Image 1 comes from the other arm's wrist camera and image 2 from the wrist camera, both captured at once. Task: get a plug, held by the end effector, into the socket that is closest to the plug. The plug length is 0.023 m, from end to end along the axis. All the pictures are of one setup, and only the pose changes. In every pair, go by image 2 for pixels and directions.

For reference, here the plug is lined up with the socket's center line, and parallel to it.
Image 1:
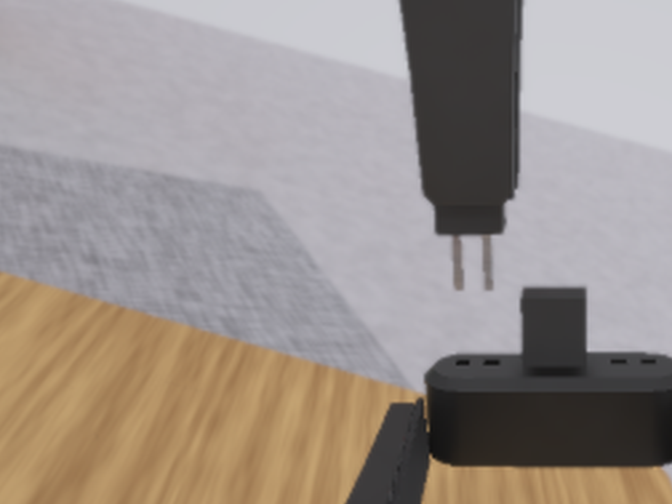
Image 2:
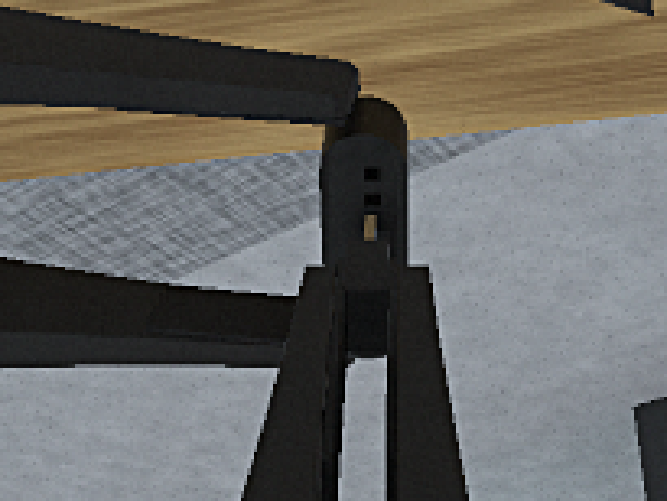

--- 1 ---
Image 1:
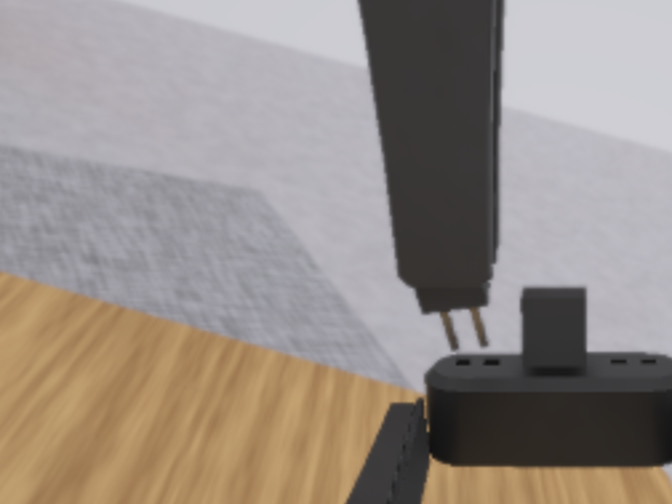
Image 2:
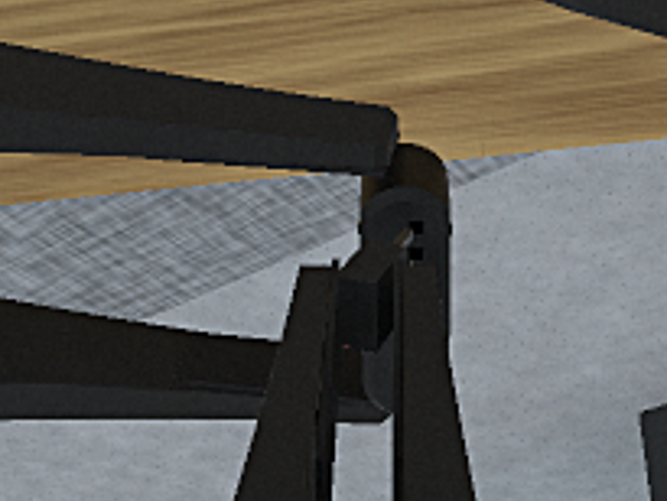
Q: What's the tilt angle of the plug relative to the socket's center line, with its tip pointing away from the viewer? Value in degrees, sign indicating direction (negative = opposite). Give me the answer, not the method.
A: +9

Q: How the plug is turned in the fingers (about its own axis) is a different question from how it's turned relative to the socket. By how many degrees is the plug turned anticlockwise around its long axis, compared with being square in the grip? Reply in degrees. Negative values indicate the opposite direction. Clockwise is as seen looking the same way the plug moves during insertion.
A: -1

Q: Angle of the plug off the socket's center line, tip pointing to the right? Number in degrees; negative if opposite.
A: +19
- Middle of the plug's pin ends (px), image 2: (408, 248)
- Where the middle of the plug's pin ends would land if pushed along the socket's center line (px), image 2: (408, 237)
